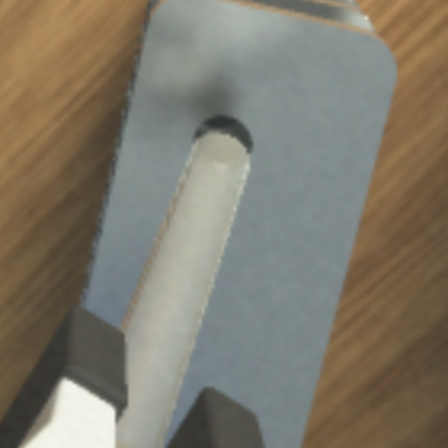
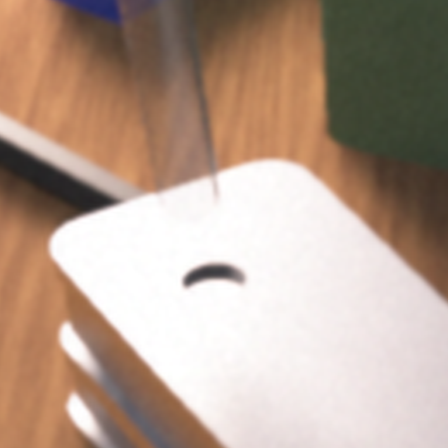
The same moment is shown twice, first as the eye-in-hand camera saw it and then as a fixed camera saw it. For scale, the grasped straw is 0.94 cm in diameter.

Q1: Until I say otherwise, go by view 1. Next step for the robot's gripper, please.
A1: Swing the grasped straw's back end 16.3° to the right and 12.9° toward the viewer, pivoting on its leading end. Shift the grasped straw 0.5 mm to the right and 3.1 mm away from the viewer. Then slide it straight in.

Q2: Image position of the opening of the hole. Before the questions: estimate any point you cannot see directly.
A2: (222, 143)

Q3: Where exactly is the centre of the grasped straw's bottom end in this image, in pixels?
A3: (221, 157)

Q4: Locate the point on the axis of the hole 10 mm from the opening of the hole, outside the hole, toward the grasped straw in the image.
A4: (225, 167)

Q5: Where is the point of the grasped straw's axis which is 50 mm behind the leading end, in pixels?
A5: (129, 414)

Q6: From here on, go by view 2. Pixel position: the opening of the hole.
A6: (213, 280)

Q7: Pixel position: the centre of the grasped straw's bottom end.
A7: (189, 198)

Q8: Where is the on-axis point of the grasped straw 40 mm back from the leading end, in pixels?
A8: (158, 22)

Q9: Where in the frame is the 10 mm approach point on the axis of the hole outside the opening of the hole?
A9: (208, 223)

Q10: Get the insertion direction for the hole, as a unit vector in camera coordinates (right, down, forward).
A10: [0.01, 0.79, 0.62]

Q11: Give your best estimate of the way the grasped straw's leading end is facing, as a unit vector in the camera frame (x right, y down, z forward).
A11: [0.02, 0.52, 0.85]

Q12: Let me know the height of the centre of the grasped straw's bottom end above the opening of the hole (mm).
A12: 13.3 mm

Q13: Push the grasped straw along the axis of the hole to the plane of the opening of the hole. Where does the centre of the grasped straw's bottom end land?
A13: (195, 274)

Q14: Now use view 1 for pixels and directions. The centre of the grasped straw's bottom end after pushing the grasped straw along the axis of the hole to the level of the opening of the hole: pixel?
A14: (217, 127)
